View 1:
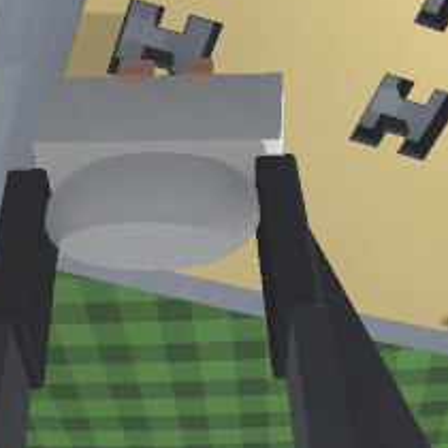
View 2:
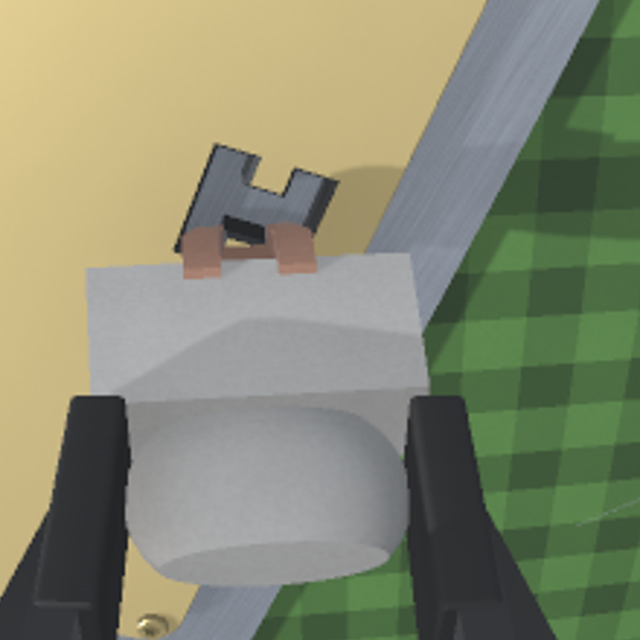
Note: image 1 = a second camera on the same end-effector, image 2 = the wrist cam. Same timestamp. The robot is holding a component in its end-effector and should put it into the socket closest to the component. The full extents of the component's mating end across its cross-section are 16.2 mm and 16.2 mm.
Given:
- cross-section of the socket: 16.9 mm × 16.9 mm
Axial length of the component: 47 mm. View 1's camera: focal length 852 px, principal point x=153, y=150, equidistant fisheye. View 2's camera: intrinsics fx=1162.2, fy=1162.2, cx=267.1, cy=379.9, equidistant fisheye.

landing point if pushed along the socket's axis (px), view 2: x=241, y=212
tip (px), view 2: x=245, y=260
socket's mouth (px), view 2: x=254, y=216
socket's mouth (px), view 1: x=163, y=48
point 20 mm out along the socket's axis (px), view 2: x=262, y=295
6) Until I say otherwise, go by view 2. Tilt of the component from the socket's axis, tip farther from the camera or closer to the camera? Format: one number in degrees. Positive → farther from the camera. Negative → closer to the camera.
-10
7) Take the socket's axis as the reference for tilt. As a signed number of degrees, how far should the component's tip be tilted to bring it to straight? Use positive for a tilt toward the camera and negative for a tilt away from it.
-10°
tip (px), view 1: x=170, y=90
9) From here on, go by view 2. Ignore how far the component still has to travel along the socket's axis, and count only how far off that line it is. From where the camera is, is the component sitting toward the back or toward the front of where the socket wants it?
front
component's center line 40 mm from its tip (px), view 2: x=268, y=507
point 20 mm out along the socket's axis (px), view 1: x=158, y=111
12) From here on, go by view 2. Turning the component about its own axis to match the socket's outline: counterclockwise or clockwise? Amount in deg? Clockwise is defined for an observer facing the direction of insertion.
clockwise, 21°
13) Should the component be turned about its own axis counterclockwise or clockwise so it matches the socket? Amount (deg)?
clockwise, 21°
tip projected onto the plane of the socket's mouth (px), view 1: x=173, y=51
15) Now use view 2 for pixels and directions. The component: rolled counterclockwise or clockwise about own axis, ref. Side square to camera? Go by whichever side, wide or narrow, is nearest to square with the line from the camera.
clockwise
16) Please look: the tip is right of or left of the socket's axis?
left
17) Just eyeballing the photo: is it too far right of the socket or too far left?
It's too far left.
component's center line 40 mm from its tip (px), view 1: x=151, y=215
